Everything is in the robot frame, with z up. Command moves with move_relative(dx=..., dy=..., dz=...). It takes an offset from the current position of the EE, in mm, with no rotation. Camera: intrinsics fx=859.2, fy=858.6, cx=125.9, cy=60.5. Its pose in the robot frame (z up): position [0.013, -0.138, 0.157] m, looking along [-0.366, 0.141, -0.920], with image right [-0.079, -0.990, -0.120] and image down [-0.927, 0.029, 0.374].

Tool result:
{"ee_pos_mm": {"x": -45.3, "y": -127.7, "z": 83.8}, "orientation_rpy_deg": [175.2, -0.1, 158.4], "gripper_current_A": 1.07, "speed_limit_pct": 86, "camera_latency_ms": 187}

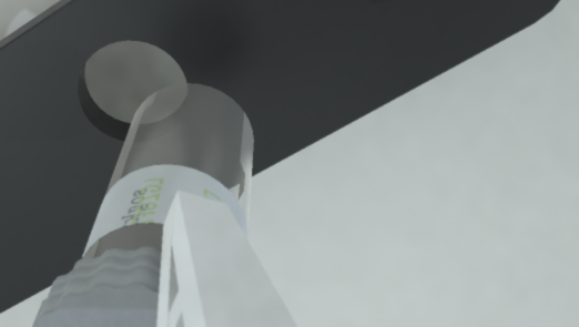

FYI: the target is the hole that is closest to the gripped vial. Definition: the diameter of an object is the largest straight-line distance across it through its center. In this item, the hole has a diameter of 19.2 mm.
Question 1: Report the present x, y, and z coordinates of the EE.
{"x": -45.3, "y": -127.7, "z": 83.8}

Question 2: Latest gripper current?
1.07 A

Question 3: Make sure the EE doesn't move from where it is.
move_relative(dx=0.0, dy=0.0, dz=0.0)

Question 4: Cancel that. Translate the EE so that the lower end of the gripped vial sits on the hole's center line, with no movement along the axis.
move_relative(dx=-1.0, dy=11.2, dz=0.0)
